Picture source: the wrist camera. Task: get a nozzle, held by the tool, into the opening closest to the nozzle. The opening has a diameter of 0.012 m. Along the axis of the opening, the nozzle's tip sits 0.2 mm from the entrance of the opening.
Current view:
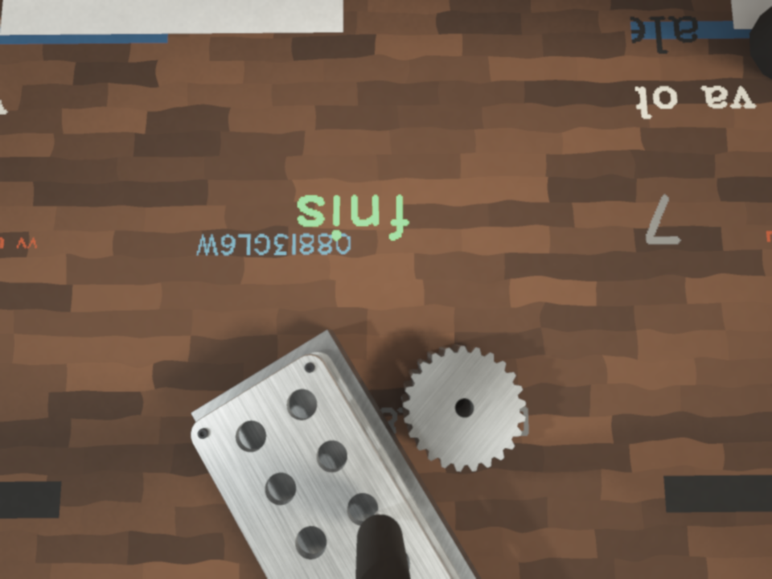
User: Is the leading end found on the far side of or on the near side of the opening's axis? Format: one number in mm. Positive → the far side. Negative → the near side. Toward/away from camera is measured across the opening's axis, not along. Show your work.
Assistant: Leading end at [377, 514], opening at [362, 509]
Gap along the axis ≈ 0.2 mm
Pushed straight in, it lands at [377, 513]
Its miss has a component of 2.9 px to the far side
Scale that way ≈ 2.78 px/mm
Offset = 2.9 / 2.78 = 1.0 mm
So: 1.0

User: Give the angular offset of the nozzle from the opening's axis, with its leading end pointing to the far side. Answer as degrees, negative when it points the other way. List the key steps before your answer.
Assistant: If it were straight, the nozzle would be seen about 22° from end-on
It's seen about 23° from end-on
Its rear end leans 23 - 22 = 1° to the far side, so its leading end points to the near side
So: -1

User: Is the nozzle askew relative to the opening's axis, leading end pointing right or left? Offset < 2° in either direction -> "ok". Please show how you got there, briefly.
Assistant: Leading end at [377, 514]
30 mm back along its center line: [381, 557]
If it were straight, that would be at [375, 556]
The difference has a component of 5.5 px right
At about 3.27 px/mm, that's 5.5 / 3.27 = 1.7 mm
Its rear end leans asin(1.7 / 30) = 3° that way, so its leading end points left
So: left
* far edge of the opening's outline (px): [361, 525]
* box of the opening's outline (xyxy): [347, 492, 378, 525]
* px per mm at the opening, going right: 2.7
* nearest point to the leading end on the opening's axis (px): [362, 509]
